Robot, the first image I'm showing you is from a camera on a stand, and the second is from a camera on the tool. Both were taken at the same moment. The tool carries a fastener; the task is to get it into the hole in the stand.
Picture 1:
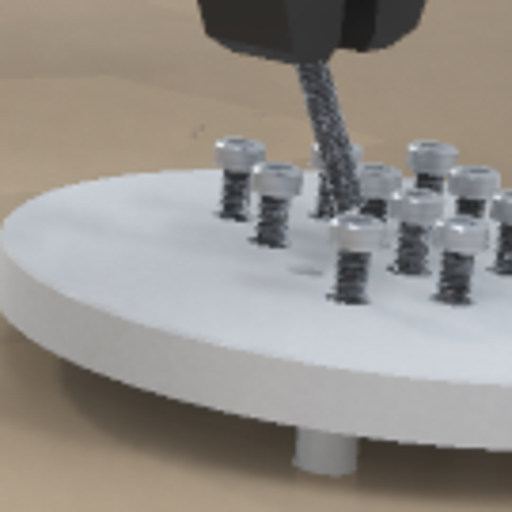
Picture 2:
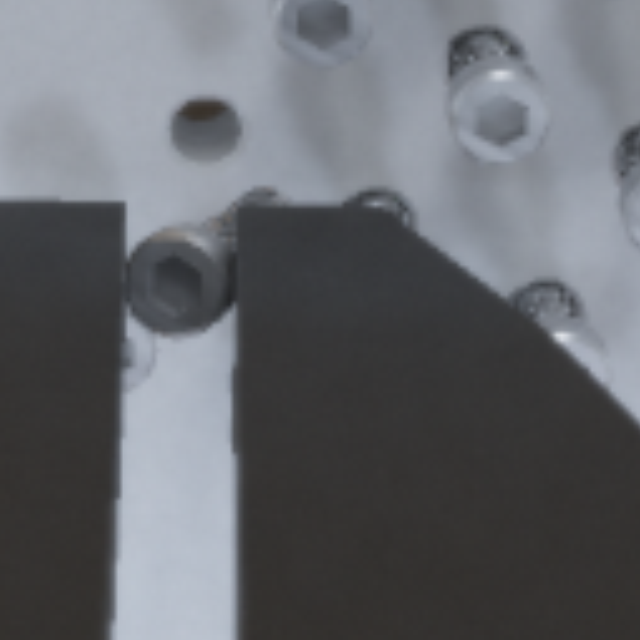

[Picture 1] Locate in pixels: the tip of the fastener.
x=350, y=207
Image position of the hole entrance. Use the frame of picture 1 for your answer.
x=308, y=269
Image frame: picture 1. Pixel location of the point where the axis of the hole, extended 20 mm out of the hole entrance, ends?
x=333, y=48
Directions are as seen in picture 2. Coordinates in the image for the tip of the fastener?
x=267, y=217
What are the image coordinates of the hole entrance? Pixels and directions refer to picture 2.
x=206, y=133
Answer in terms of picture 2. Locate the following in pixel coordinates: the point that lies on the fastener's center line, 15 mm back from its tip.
x=190, y=273
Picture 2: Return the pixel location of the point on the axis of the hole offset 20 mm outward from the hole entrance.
x=230, y=306
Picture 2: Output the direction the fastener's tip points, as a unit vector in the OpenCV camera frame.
[0.27, -0.13, 0.95]
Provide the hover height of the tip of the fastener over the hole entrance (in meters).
0.0058 m
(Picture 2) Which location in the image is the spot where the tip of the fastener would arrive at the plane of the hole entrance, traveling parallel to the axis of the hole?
x=258, y=169
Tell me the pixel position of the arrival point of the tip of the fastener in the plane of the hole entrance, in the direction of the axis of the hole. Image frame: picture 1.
x=342, y=271
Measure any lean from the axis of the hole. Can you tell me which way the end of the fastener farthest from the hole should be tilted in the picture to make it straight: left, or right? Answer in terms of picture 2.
Right
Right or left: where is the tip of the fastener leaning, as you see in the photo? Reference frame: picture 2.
right
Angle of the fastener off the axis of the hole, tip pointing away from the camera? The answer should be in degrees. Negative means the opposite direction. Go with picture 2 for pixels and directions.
+16
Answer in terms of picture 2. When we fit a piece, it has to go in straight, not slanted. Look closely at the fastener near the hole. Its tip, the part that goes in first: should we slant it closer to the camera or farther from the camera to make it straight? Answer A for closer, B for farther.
A
